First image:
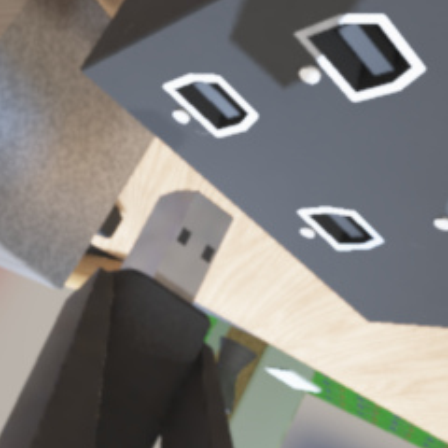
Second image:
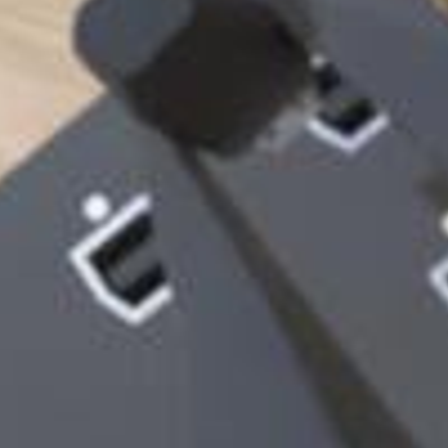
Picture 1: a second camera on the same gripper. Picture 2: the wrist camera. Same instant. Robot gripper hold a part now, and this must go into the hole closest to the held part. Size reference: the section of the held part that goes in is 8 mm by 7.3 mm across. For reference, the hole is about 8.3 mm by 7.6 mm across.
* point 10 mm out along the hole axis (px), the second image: [321, 71]
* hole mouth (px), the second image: [347, 90]
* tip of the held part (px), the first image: [200, 208]
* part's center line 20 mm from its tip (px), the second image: [205, 58]
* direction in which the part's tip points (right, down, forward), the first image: [0.42, -0.84, 0.35]
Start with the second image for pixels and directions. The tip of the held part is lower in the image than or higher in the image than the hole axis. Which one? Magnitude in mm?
2.7 mm lower
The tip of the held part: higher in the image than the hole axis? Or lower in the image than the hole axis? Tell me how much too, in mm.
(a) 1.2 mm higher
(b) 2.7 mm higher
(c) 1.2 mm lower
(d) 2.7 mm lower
d
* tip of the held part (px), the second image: [274, 101]
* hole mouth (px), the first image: [214, 104]
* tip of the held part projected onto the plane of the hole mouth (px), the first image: [240, 129]
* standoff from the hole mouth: 11.9 mm
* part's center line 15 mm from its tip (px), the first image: [144, 319]
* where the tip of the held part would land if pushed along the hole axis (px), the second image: [307, 122]
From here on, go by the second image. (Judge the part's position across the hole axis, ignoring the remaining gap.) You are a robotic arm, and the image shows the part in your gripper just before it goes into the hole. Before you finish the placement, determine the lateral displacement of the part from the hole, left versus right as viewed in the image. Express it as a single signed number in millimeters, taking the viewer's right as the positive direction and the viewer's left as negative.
-4.1 mm
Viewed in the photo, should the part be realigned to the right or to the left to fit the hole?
Right
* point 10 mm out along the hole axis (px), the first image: [178, 170]
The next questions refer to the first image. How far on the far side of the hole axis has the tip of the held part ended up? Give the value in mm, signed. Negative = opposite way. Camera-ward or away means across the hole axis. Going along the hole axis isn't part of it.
2.4
